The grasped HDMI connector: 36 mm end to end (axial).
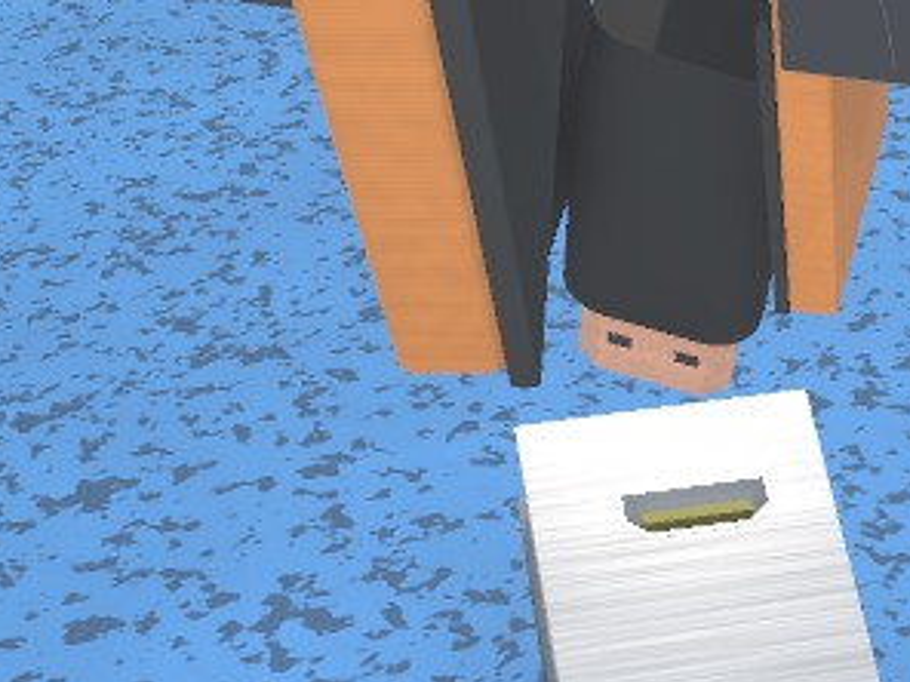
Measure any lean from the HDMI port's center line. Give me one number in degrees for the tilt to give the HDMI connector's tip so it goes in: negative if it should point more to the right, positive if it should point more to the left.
-7°

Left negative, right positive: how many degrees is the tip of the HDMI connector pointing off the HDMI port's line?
-7°

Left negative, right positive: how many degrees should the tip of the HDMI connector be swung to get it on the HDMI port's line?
7°

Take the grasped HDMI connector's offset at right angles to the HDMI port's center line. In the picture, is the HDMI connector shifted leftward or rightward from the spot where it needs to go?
It's shifted leftward.

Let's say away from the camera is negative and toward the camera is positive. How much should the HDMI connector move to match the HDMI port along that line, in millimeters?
+2.7 mm

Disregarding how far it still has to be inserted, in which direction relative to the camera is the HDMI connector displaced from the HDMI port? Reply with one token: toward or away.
away

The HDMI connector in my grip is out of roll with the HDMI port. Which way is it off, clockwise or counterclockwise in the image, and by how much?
Clockwise, by 24°.

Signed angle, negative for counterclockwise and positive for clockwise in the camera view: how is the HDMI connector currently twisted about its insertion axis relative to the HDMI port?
24°

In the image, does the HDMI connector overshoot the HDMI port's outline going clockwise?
Yes.
